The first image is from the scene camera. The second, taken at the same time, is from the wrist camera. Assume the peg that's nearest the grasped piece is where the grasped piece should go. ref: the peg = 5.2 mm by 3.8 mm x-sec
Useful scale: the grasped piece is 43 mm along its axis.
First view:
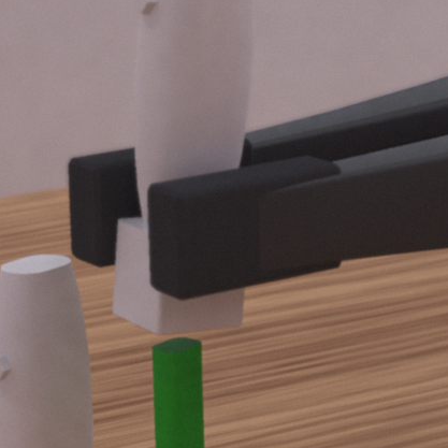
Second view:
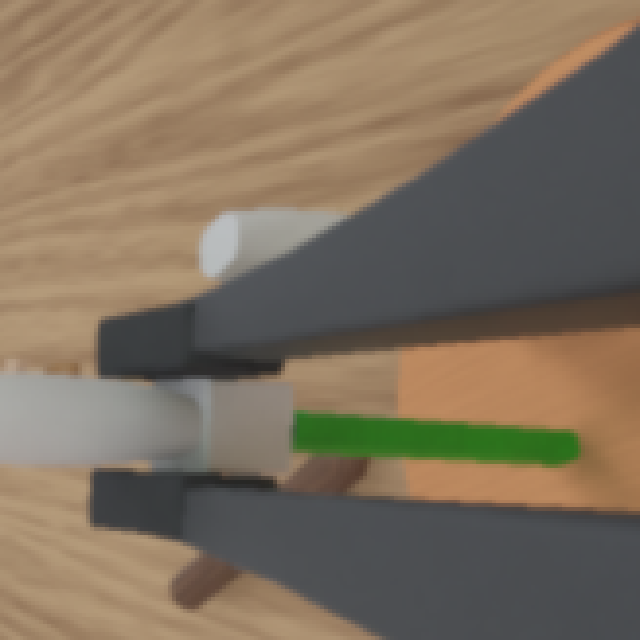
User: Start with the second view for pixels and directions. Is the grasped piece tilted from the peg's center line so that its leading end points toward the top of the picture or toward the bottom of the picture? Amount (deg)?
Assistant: 1 degree up

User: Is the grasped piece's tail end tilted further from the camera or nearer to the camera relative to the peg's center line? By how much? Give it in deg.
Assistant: 6 degrees nearer

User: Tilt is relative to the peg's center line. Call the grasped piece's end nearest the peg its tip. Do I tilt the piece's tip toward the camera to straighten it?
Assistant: Yes.

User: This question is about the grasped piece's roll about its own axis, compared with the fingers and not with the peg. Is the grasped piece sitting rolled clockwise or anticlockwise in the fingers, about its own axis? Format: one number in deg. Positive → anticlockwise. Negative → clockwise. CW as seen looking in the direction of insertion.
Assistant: 0

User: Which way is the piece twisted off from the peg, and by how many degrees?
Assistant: Clockwise, 16°

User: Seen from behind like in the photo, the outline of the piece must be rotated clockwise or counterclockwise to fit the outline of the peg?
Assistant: counterclockwise

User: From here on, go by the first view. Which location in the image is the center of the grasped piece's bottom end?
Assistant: (176, 321)

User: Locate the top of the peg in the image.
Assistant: (176, 345)

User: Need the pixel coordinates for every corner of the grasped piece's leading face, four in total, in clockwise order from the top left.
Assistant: (109, 314), (195, 305), (244, 327), (157, 337)

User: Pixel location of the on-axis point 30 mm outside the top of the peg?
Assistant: (168, 57)

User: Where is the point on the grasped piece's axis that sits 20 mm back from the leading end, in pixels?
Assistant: (189, 130)

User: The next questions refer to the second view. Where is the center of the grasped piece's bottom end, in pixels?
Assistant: (261, 428)

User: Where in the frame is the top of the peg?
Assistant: (281, 430)

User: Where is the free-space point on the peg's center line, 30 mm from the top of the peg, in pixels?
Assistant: (12, 412)

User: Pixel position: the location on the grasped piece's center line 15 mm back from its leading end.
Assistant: (137, 424)

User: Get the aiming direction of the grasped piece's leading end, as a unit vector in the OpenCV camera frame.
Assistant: [0.87, 0.01, 0.49]

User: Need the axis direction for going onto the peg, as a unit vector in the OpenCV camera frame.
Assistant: [0.91, 0.04, 0.40]

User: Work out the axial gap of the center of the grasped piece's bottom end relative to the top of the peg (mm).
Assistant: 2.5

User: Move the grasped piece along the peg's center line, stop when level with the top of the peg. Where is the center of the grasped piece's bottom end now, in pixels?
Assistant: (282, 430)

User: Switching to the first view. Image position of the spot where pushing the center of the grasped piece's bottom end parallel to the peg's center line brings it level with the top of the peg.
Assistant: (177, 344)
